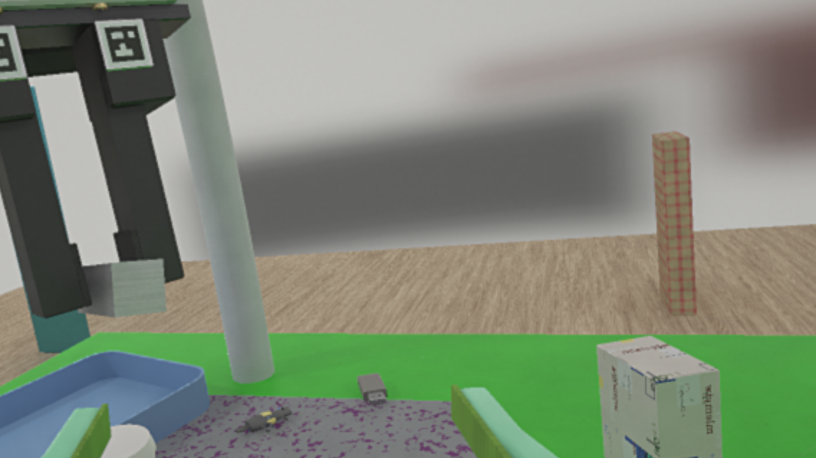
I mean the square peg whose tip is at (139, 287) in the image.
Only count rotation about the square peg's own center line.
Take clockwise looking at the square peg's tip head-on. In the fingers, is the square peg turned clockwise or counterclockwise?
Clockwise
